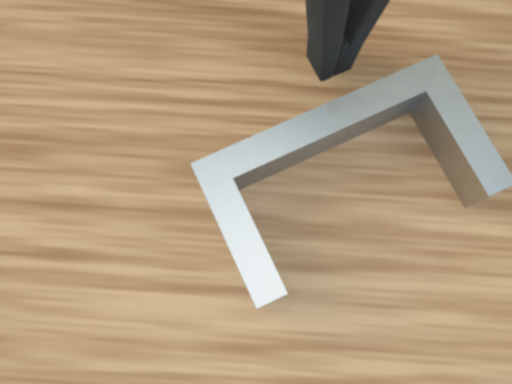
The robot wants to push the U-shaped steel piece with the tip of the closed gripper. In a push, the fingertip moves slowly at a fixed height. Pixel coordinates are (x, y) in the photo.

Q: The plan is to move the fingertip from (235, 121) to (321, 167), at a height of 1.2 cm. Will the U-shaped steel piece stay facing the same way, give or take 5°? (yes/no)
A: no
